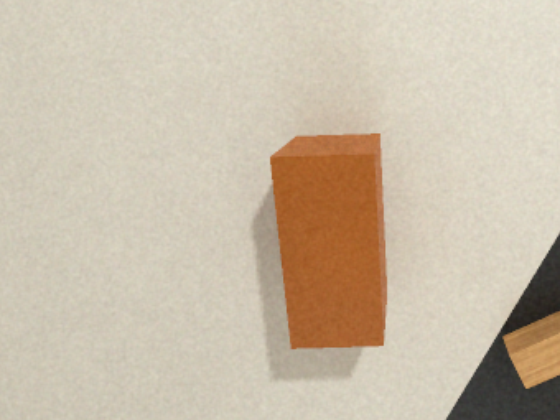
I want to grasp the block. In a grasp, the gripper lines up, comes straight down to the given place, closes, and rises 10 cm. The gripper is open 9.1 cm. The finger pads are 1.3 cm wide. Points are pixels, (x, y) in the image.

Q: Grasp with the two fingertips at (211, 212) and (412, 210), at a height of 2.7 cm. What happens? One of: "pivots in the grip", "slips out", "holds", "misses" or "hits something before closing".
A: holds
